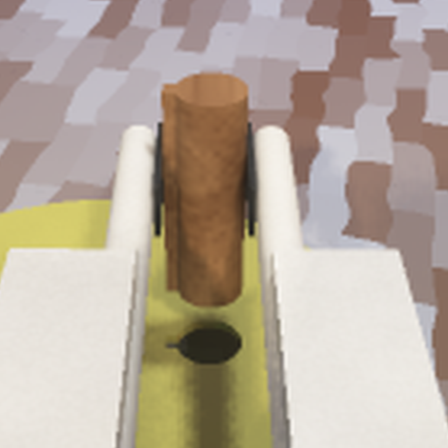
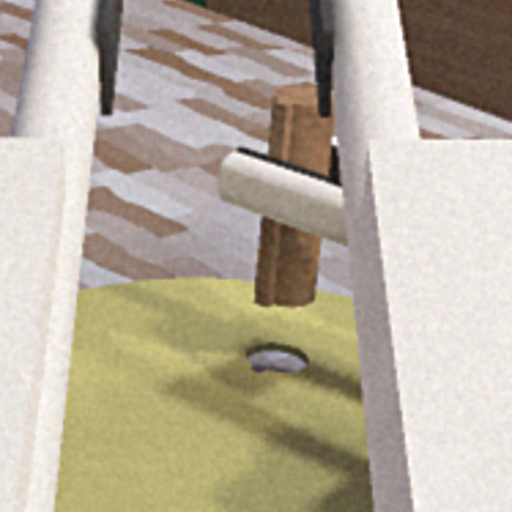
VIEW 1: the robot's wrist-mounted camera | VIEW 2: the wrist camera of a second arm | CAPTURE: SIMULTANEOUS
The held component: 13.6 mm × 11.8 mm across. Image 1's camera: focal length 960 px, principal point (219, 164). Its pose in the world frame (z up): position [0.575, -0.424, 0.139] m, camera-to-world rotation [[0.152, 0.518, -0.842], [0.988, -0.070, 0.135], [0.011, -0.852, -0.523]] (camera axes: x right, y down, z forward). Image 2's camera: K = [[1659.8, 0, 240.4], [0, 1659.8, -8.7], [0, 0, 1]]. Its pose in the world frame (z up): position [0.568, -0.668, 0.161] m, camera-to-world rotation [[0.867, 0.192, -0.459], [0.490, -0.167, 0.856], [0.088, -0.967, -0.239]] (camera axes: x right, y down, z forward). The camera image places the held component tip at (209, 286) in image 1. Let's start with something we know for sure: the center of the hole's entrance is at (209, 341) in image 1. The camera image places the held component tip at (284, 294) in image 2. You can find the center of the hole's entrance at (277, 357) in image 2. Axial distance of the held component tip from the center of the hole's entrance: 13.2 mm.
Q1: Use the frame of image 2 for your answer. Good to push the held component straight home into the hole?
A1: Yes. It's lined up and straight, so push it straight in.
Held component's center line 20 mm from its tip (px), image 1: (210, 193)
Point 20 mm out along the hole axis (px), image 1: (209, 255)
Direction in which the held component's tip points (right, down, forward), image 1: [-0.01, 0.85, 0.52]
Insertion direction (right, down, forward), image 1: [-0.01, 0.85, 0.52]
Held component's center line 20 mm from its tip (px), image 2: (294, 195)
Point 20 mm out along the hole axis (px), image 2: (287, 260)
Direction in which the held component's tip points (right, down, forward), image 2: [-0.09, 0.97, 0.24]
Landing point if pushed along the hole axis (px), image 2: (278, 357)
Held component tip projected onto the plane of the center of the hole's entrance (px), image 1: (209, 342)

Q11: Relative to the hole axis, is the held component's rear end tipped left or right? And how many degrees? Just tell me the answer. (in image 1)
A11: 0 degrees

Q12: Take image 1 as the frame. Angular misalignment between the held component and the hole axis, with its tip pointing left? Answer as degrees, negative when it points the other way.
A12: 0
